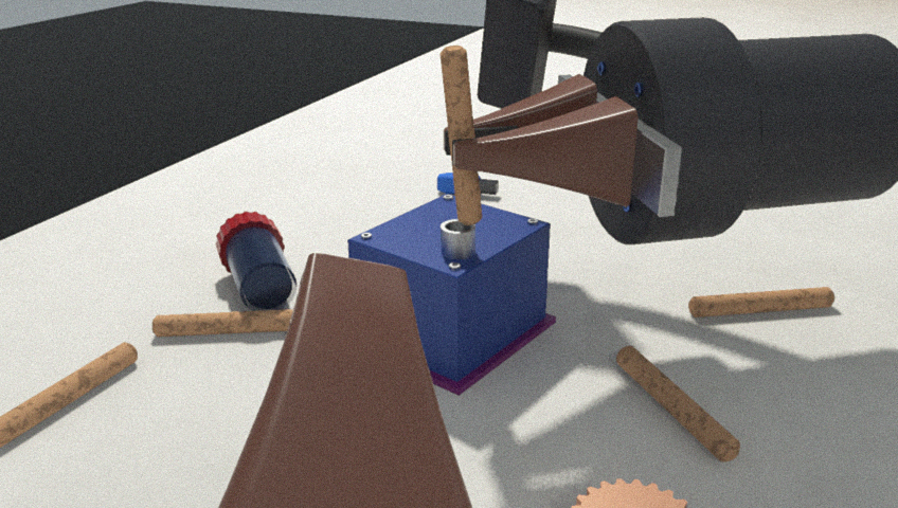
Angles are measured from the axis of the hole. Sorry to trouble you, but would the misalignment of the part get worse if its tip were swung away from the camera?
Yes
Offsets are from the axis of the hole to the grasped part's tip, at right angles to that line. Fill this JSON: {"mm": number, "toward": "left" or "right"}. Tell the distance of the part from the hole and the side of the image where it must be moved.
{"mm": 4.7, "toward": "left"}
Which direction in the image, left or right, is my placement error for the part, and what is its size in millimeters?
Right, 4.7 mm
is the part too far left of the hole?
no
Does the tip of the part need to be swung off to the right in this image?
No.
